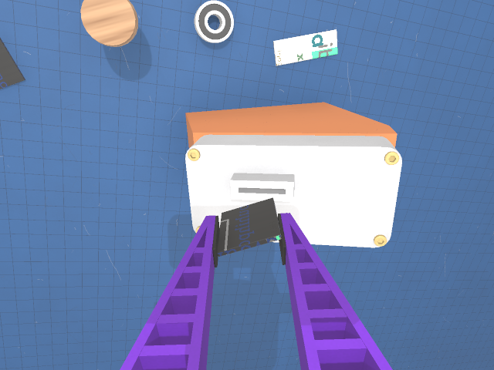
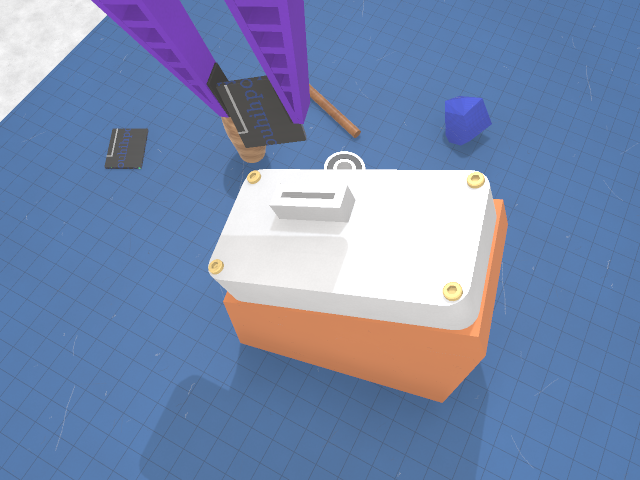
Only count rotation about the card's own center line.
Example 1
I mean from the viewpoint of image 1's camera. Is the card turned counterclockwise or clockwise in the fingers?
counterclockwise

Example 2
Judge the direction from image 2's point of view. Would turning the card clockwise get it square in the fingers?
yes

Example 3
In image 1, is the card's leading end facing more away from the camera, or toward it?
away

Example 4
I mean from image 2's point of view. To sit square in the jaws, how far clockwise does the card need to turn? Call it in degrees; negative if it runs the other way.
16
